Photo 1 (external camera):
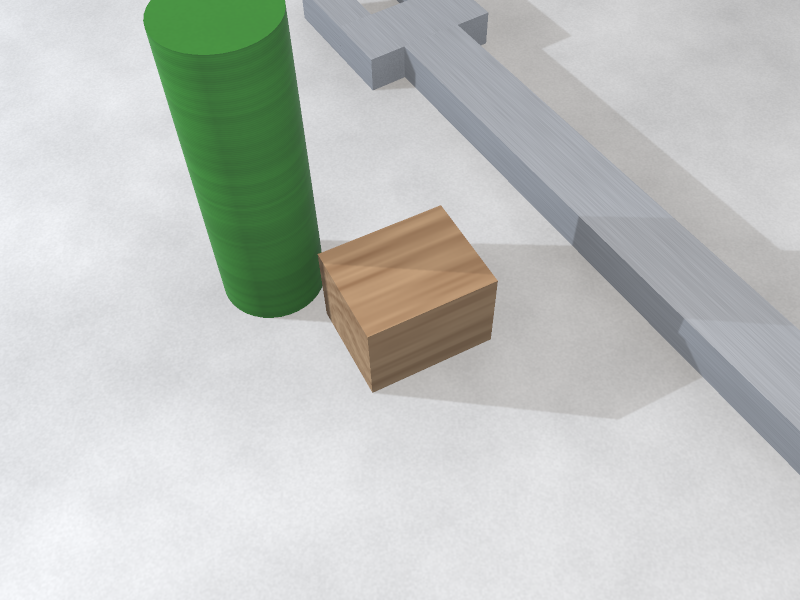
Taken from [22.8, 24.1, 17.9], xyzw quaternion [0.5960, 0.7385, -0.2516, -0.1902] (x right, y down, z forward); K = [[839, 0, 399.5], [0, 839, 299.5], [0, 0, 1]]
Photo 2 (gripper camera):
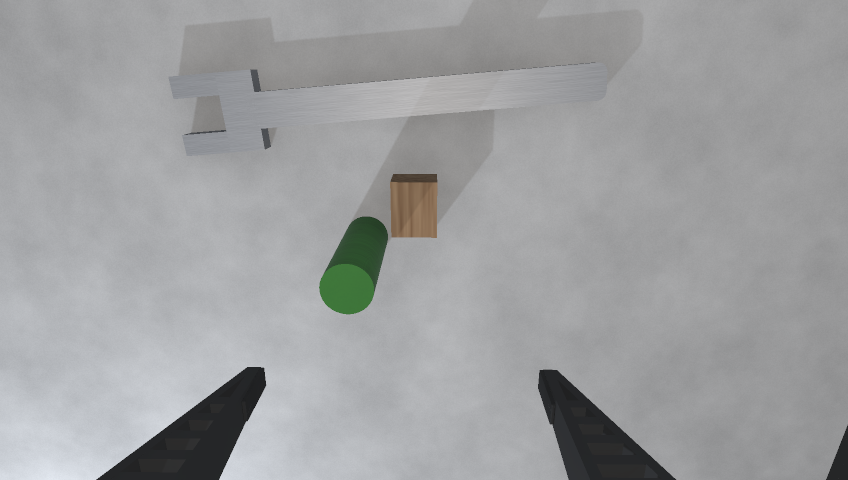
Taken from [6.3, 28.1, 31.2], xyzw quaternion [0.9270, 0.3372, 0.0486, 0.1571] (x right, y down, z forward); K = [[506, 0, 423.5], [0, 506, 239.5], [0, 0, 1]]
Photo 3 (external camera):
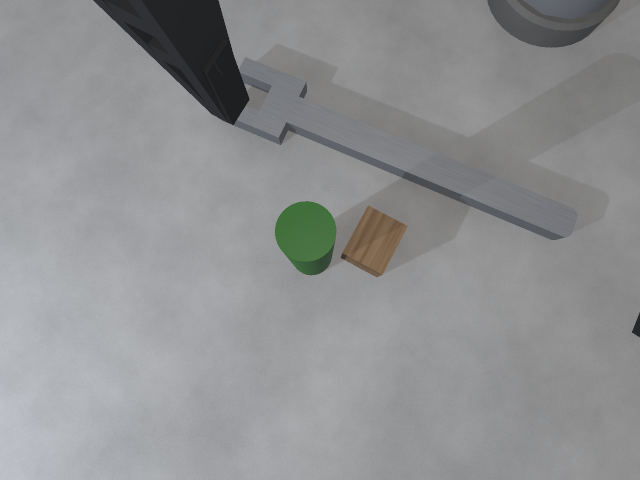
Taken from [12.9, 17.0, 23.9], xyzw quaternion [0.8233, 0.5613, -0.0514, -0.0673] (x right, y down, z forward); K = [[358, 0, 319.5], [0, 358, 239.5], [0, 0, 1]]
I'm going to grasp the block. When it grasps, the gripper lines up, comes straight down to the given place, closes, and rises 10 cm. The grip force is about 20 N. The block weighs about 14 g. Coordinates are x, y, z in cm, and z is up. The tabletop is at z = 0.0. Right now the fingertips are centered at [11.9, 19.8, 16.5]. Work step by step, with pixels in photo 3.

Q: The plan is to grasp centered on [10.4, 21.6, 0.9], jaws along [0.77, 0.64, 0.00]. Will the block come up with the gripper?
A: Open fingertips: [312, 205] and [439, 273]
Their height above the table: 0.9 cm
Way in: clear.
The fingers overlap it by 1.6 cm from their tips.
Width at the pads: 2.6 cm
Once gripped, the pads press on it head-on.
Weight: about 14 g
Center of mass: [372, 242], 0.4 cm horizontally from the middle of where it's gripped
The pads can hold that.
Answer: Yes
